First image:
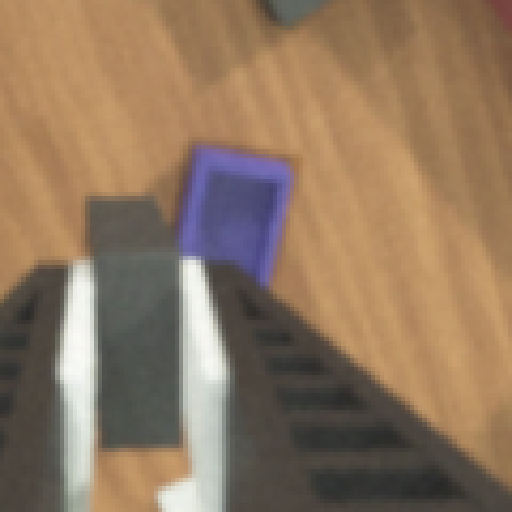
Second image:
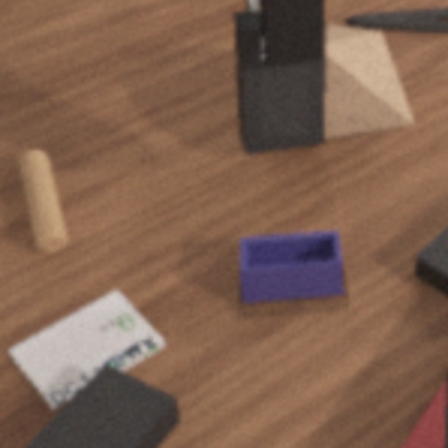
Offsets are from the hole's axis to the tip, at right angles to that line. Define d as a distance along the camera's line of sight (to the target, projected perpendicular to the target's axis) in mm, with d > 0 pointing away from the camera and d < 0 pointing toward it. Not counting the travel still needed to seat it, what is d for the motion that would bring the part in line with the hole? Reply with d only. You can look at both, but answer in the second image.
-17.4
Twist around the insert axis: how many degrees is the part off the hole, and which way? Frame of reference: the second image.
11°, counterclockwise
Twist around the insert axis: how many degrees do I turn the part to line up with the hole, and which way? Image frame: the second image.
11°, clockwise
